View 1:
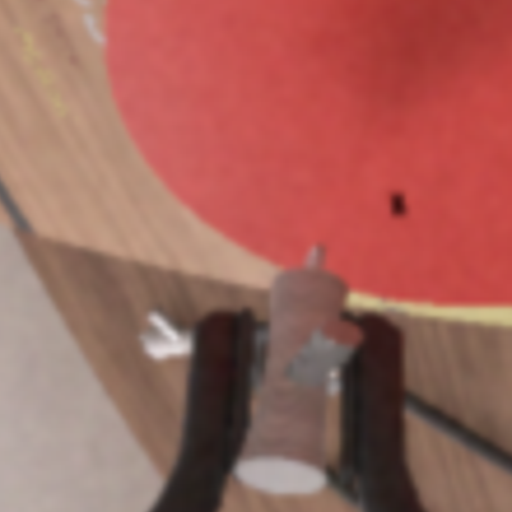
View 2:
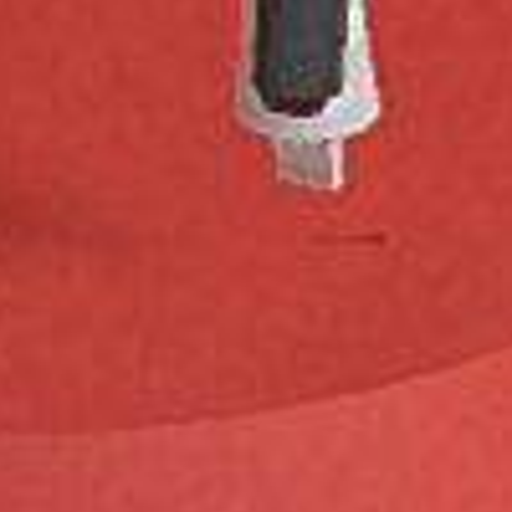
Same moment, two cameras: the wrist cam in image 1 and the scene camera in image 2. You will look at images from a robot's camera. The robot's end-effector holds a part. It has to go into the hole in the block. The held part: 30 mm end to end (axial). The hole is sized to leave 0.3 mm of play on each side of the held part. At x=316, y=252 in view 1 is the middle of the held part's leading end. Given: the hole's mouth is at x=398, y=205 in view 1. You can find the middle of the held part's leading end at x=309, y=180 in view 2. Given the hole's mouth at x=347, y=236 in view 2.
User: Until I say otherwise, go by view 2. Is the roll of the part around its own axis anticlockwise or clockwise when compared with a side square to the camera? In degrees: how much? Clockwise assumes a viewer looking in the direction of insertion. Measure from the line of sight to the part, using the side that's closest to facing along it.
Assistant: Hard to tell from this view: probably between 38 degrees clockwise and 1 degree clockwise. A closer look or another angle would help.
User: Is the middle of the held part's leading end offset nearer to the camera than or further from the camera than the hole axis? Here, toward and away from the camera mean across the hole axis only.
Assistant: Nearer
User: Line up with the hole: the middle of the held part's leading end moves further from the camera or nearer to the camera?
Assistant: Further
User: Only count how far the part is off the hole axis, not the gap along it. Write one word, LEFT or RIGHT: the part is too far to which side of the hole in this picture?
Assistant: LEFT
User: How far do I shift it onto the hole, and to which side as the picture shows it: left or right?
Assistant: 2.4 mm to the right
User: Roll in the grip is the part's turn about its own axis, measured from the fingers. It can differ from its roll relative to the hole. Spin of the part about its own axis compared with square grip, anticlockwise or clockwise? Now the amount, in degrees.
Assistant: Unclear from this view: probably between 47 degrees clockwise and 16 degrees clockwise. I'd look again from closer, or from another side.
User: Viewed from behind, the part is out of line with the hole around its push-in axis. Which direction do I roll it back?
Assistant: Counterclockwise
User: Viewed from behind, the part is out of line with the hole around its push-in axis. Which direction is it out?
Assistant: Clockwise
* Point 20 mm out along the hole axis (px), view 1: x=402, y=339
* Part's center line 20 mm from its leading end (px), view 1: x=293, y=395
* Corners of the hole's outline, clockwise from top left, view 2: x=312, y=231, x=383, y=231, x=382, y=242, x=311, y=242
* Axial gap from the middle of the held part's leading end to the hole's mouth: 8.2 mm
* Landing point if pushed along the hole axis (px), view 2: x=313, y=294
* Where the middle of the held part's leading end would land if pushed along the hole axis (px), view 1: x=318, y=200
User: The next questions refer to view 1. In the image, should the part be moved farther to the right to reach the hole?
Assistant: Yes
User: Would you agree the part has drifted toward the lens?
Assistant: Yes
